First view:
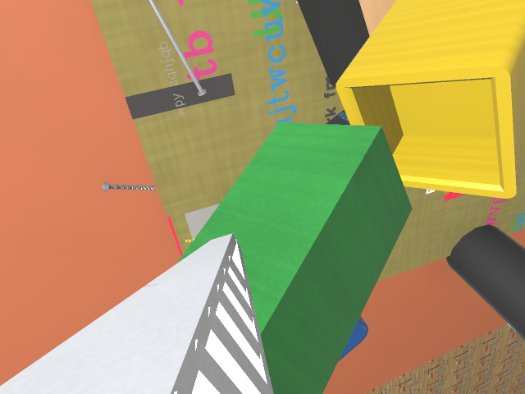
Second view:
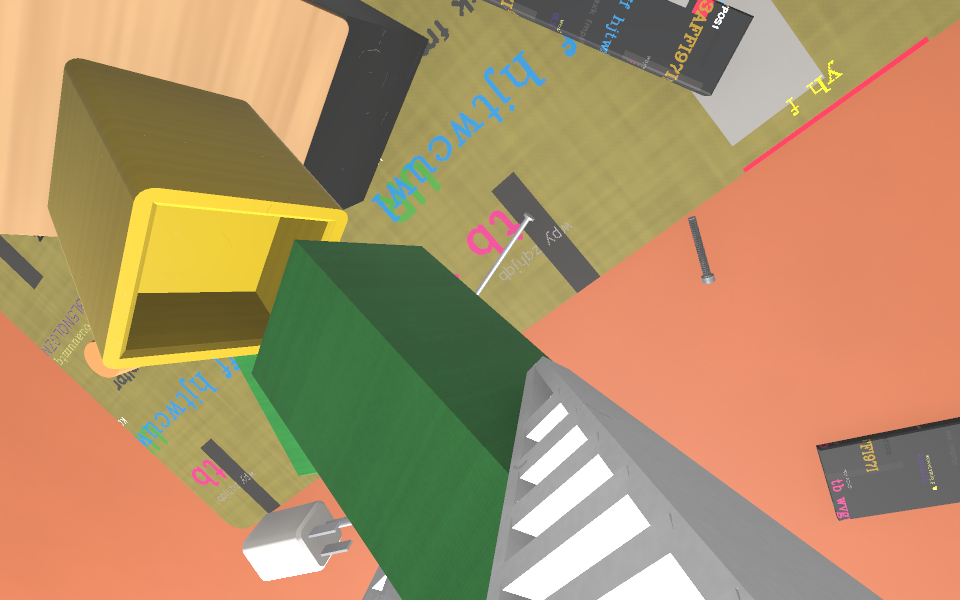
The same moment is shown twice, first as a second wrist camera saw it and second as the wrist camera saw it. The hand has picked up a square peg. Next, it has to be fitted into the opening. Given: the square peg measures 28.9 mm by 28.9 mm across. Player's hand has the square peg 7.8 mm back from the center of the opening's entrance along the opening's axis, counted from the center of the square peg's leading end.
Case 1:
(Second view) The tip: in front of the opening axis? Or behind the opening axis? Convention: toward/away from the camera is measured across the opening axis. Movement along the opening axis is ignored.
Behind
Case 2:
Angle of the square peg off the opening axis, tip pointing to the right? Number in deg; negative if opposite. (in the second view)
-3
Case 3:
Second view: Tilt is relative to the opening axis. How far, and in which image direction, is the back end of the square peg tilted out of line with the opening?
3° to the right
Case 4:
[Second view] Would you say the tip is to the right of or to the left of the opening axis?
Right
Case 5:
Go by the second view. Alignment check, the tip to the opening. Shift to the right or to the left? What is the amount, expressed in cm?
Left, 1.38 cm
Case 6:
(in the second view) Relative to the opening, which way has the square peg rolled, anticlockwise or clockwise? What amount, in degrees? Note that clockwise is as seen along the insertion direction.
0°
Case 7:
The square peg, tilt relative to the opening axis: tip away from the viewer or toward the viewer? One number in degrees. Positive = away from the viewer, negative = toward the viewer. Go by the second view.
1
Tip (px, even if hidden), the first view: [347, 161]
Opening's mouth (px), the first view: [423, 139]
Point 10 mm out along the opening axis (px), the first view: [407, 169]
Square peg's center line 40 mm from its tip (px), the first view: [266, 295]
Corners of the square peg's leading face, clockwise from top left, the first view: [286, 122], [380, 126], [408, 201], [324, 186]
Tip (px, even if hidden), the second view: [338, 302]
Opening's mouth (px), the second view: [234, 285]
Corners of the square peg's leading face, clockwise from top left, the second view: [295, 242], [412, 247], [369, 347], [256, 363]
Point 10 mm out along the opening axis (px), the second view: [255, 320]
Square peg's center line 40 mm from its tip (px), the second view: [465, 445]
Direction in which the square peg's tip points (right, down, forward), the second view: [-0.65, -0.57, 0.50]
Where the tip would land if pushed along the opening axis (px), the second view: [320, 279]
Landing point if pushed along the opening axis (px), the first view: [359, 141]
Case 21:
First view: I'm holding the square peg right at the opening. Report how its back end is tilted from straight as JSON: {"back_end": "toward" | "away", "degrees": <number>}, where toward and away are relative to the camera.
{"back_end": "away", "degrees": 4}
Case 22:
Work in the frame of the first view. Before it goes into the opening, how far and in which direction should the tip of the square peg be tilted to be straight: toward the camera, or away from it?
4° away from the camera
